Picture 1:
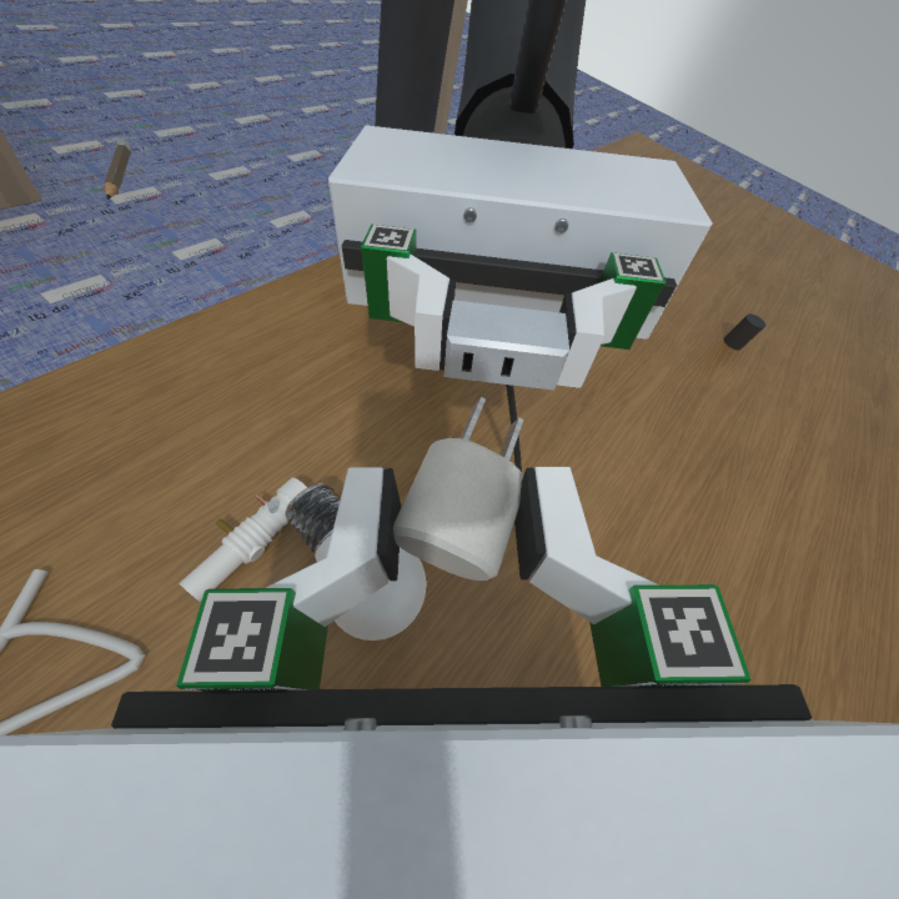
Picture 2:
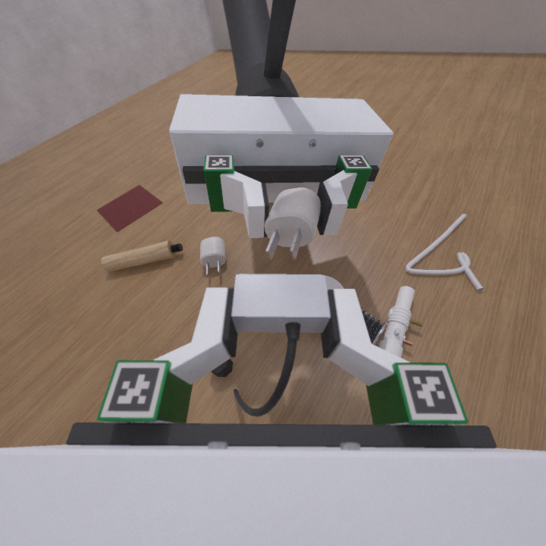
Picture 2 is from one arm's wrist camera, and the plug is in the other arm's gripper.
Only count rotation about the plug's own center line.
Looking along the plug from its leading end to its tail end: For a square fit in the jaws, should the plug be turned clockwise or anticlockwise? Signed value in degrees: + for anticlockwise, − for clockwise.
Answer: -18.5
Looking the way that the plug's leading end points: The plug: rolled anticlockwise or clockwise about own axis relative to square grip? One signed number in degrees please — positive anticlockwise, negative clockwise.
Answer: -18.5
